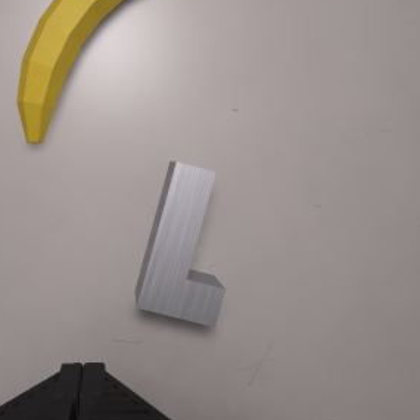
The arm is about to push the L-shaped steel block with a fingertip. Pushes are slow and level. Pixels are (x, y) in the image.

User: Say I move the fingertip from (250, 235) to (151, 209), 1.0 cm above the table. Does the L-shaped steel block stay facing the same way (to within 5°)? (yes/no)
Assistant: no
